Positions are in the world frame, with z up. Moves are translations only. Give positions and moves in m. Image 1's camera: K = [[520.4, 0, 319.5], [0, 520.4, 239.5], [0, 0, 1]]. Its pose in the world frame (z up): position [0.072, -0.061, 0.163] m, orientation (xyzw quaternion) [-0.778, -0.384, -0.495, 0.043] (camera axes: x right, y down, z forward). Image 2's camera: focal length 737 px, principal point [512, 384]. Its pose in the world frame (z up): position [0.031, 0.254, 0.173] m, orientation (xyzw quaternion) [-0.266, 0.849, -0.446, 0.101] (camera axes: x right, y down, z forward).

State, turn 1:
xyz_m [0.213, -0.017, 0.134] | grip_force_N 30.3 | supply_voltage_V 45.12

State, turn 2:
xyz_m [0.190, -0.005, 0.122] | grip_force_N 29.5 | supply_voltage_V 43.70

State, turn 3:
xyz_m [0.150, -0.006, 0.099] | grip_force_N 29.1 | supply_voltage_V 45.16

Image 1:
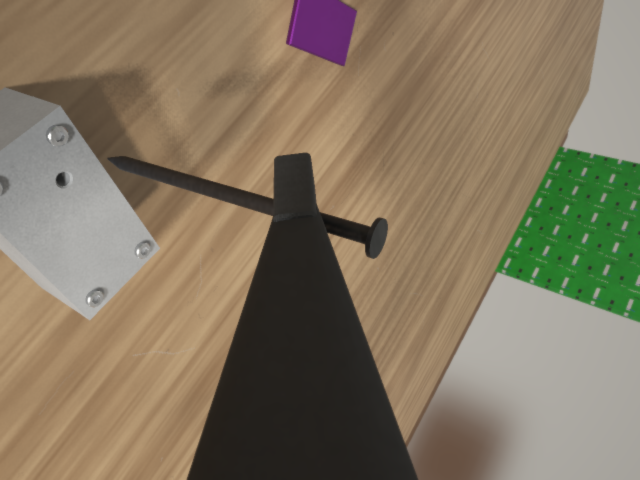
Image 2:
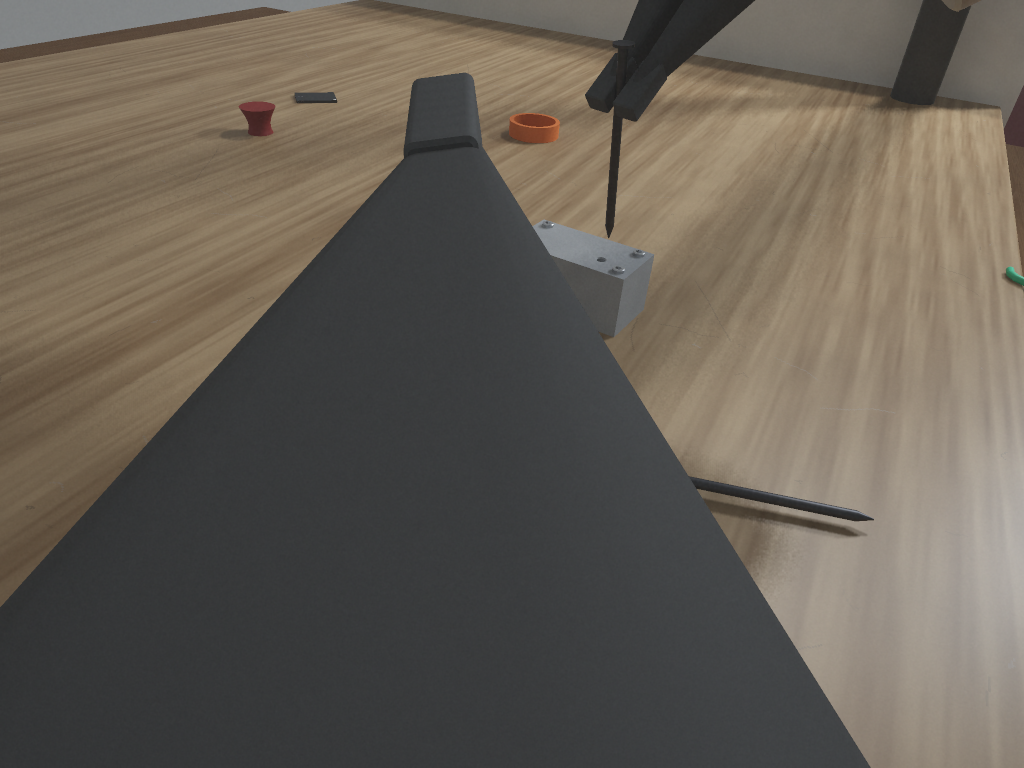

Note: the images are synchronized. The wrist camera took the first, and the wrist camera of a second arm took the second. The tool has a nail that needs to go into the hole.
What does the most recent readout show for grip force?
29.1 N
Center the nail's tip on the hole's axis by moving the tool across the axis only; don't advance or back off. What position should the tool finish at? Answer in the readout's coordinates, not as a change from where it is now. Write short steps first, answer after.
Now at [0.150, -0.006, 0.099]
Move by [0.006, -0.008, 0.000]
x: 0.150 + 0.006 = 0.156
y: -0.006 - 0.008 = -0.014
z: 0.099 + 0.000 = 0.099
Final answer: [0.156, -0.014, 0.099]
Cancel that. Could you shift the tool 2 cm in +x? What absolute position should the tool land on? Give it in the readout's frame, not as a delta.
[0.170, -0.006, 0.099]
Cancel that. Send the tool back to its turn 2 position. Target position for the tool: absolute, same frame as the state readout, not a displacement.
[0.190, -0.005, 0.122]
